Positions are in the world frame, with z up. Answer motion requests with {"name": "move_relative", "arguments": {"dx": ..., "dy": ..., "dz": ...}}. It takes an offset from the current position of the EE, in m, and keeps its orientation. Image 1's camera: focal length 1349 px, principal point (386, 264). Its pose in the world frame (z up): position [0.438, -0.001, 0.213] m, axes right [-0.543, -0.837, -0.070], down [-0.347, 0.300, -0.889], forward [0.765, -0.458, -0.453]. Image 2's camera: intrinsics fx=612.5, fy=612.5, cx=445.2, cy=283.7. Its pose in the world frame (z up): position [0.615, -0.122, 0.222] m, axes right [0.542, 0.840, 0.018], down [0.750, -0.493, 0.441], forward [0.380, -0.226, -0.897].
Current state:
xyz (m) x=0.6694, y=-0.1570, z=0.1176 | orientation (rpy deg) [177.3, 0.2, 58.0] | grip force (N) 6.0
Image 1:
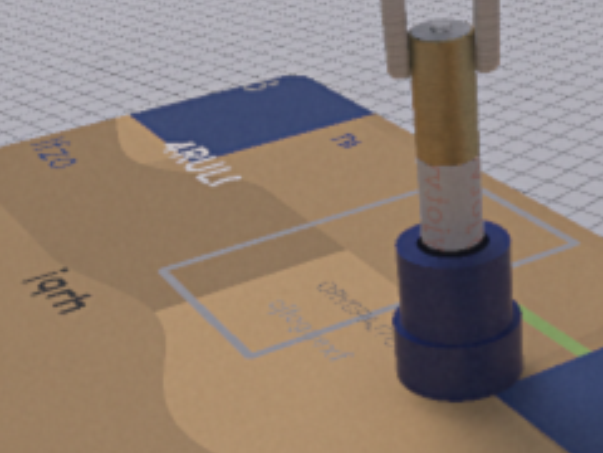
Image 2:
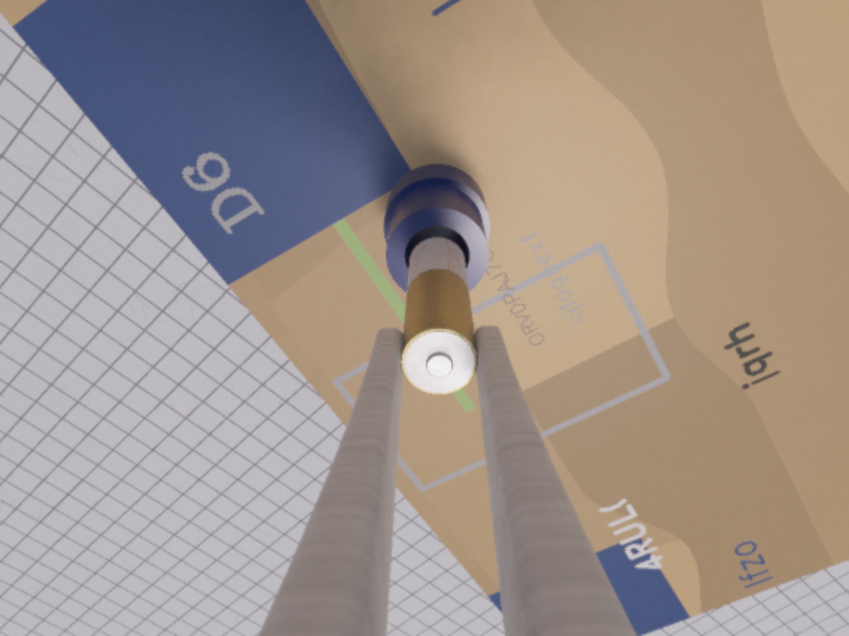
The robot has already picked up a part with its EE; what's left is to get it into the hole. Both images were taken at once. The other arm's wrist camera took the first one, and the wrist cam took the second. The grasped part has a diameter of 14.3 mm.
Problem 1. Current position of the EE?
x=0.6694, y=-0.1570, z=0.1176
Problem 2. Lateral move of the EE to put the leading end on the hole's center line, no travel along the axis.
{"name": "move_relative", "arguments": {"dx": -0.0014, "dy": 0.0009, "dz": 0.0000}}
